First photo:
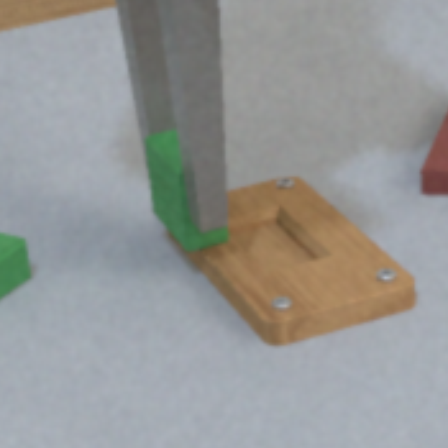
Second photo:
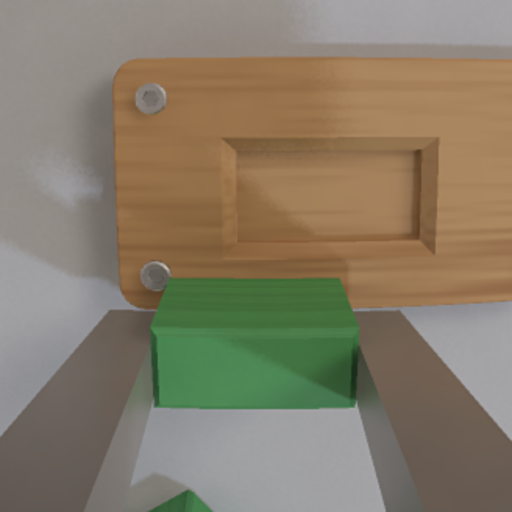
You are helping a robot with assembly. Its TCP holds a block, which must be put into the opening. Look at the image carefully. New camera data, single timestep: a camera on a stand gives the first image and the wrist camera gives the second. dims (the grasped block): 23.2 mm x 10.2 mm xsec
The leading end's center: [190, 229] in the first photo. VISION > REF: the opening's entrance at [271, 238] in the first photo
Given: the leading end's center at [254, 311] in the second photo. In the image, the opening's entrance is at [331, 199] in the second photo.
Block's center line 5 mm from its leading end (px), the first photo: [188, 209]
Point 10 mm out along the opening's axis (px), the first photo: [268, 198]
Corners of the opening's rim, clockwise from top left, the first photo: [223, 223], [275, 210], [321, 254], [267, 268]
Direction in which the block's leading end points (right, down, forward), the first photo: [0.06, 0.91, 0.42]
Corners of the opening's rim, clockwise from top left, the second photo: [235, 152], [425, 151], [422, 242], [236, 246]
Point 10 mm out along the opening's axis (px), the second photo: [339, 214]
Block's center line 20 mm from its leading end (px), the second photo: [254, 371]
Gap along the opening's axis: 1.8 mm
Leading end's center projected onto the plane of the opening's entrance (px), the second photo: [254, 306]
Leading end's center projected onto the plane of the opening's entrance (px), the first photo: [191, 236]
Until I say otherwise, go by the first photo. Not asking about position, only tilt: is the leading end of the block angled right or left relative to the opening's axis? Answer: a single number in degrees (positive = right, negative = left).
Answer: 0
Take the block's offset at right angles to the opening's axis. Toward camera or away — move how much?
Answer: 4.9 mm toward the camera.
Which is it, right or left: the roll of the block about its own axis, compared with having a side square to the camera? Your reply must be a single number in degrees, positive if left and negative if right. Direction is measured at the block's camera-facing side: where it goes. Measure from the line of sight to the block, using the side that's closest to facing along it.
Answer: -17
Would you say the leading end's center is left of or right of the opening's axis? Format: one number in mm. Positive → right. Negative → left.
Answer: -18.2
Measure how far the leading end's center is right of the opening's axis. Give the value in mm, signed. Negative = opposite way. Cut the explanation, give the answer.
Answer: -18.2
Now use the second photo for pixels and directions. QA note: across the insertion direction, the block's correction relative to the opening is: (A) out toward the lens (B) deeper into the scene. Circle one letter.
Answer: A
